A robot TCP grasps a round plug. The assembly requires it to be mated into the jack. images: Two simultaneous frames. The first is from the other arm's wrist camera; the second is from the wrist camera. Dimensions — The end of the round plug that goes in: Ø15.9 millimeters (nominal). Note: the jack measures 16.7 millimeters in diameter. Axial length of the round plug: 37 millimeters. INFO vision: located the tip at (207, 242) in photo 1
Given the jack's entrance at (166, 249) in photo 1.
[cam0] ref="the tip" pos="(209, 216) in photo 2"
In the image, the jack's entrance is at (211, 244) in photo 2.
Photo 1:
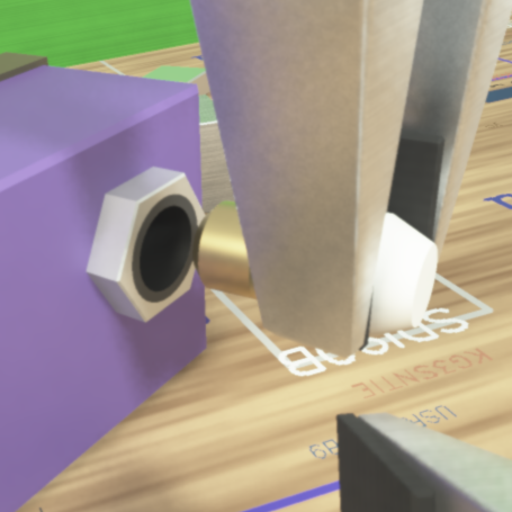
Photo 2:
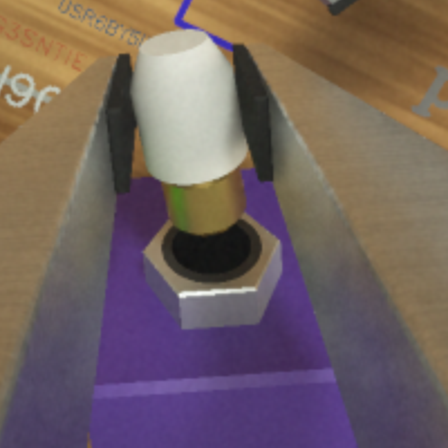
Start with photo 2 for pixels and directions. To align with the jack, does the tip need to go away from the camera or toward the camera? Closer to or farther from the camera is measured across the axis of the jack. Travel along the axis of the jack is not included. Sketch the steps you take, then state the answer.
Photo 2: tip at (209, 216), jack at (211, 244)
Photo 1: tip at (207, 242), jack at (166, 249)
Let g be the gap along the axis, d the offset away from photo 2's camera, and s the offset to the right in photo 2
s ≈ 0.1 mm
In photo 2 it looks 5.0 mm out along the axis: 0.78 g + 0.62 d = 5.0
In photo 1 it looks -3.1 mm across the axis (down is positive): 0.86 d + 0.52 s = -3.1
Solving: g = 9.3 mm, d = -3.7 mm
Final answer: Away
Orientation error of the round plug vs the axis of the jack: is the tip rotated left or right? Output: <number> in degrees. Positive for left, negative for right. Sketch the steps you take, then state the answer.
Tip at (209, 216)
30 mm back along its center line: (180, 77)
If it were straight, that would be at (196, 74)
The difference has a component of 16.6 px left
At about 5.23 px/mm, that's 16.6 / 5.23 = 3.2 mm
Its tail end leans asin(3.2 / 30) = 6° that way, so its tip points right
Final answer: -6
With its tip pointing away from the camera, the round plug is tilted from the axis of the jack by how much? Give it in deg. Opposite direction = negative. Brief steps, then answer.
If it were straight, the round plug would be seen about 54° from end-on
It's seen about 54° from end-on
Its tail end leans 54 - 54 = 0°
Final answer: 0
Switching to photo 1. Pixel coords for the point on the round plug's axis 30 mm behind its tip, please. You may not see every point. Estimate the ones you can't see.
(377, 276)
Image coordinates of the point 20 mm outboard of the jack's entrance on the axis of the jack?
(260, 275)
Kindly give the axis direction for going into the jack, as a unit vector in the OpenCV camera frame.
[-0.75, -0.26, 0.61]
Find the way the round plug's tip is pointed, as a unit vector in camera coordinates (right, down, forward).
[-0.81, -0.21, 0.54]
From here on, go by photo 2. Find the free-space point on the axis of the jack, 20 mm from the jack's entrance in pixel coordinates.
(203, 156)
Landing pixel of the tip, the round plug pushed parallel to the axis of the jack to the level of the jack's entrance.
(212, 257)
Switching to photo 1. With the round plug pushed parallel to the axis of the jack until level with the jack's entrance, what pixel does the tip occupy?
(165, 231)
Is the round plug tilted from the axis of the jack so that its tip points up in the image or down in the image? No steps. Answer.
Down
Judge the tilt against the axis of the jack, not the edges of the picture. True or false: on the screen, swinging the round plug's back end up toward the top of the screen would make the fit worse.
True
